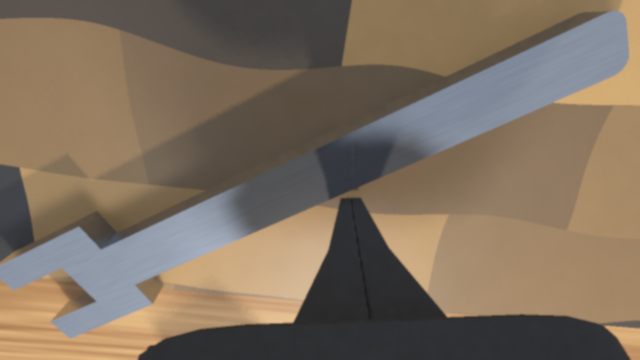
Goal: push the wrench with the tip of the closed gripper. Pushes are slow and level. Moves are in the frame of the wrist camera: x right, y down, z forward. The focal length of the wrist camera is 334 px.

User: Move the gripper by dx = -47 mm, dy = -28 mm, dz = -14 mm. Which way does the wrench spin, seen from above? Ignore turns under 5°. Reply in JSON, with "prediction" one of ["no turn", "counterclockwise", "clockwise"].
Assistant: {"prediction": "counterclockwise"}

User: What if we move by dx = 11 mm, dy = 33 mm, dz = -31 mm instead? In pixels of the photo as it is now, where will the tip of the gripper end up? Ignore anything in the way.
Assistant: (407, 358)

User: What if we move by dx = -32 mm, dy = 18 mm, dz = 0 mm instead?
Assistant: (252, 261)

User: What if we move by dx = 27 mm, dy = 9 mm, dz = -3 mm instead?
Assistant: (436, 233)
